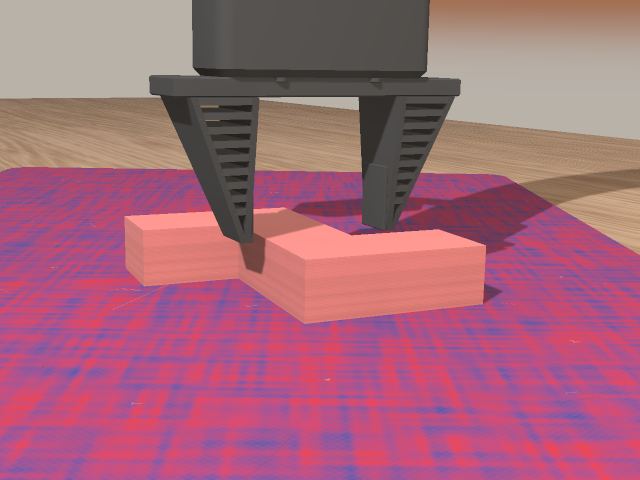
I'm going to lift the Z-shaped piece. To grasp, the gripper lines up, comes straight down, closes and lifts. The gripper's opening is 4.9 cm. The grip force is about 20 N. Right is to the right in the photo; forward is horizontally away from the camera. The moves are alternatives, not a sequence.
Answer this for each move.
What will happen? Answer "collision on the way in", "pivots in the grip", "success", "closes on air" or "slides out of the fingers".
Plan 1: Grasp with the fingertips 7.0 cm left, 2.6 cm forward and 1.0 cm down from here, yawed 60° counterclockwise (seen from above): slides out of the fingers
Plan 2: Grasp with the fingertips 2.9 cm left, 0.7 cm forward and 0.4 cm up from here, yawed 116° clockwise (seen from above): closes on air
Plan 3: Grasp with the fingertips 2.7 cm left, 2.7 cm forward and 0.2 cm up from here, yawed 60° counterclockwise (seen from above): closes on air
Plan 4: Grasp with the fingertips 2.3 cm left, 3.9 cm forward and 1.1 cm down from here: collision on the way in
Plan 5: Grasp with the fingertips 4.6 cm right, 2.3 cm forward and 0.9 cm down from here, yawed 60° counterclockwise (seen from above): collision on the way in
